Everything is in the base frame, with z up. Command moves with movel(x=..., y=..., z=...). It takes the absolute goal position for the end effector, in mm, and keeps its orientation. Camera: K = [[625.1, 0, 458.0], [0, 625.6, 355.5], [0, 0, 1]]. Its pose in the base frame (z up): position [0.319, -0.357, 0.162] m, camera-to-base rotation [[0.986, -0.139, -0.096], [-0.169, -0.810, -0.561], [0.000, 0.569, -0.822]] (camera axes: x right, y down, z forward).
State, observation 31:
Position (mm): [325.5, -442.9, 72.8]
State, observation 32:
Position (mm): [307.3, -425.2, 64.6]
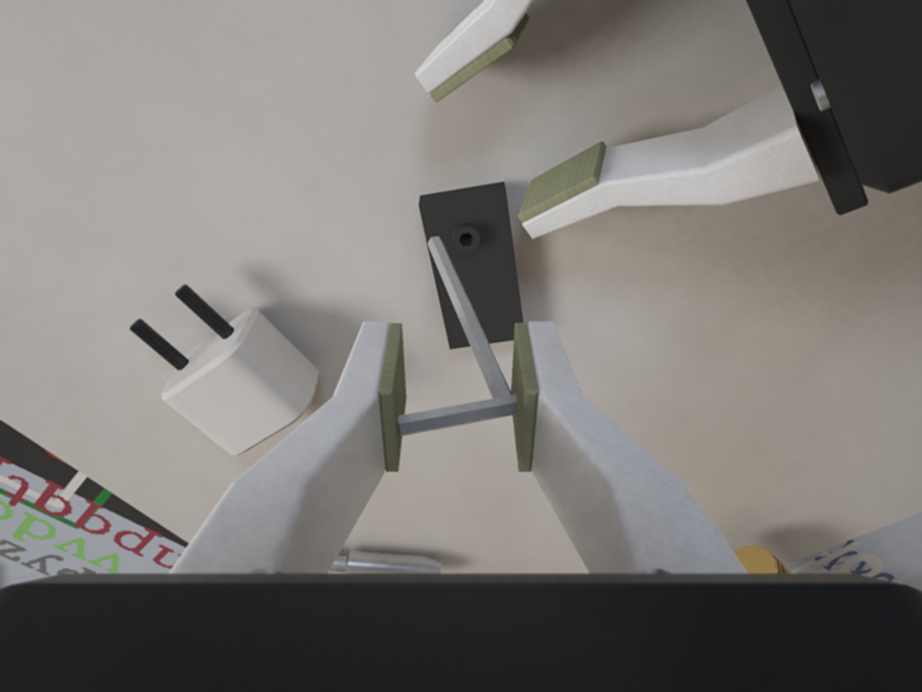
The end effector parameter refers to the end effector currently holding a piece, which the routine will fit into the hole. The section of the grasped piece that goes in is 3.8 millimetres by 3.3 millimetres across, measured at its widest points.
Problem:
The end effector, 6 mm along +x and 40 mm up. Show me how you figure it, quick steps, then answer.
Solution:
Now at [307.3, -425.2, 64.6]
Move by [6.0, 0.0, 40.0]
x: 307.3 + 6.0 = 313.3
y: -425.2 + 0.0 = -425.2
z: 64.6 + 40.0 = 104.6
Final answer: movel(x=313.3, y=-425.2, z=104.6)
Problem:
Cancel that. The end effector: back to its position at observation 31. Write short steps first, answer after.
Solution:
Now at [307.3, -425.2, 64.6]
Move by [18.2, -17.7, 8.2]
x: 307.3 + 18.2 = 325.5
y: -425.2 - 17.7 = -442.9
z: 64.6 + 8.2 = 72.8
Final answer: movel(x=325.5, y=-442.9, z=72.8)
